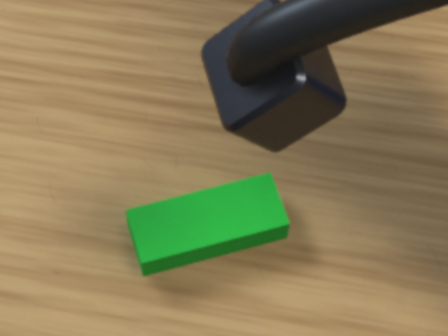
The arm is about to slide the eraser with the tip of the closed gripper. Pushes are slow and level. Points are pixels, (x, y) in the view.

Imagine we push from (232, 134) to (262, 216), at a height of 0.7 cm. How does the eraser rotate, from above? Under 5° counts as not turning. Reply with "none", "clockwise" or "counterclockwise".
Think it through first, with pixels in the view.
In the view, it goes mostly down.
The center of mass is at (207, 224).
The push's line passes right of the center of mass.
Pushing down, right of the center of mass, turns it clockwise.
Answer: clockwise
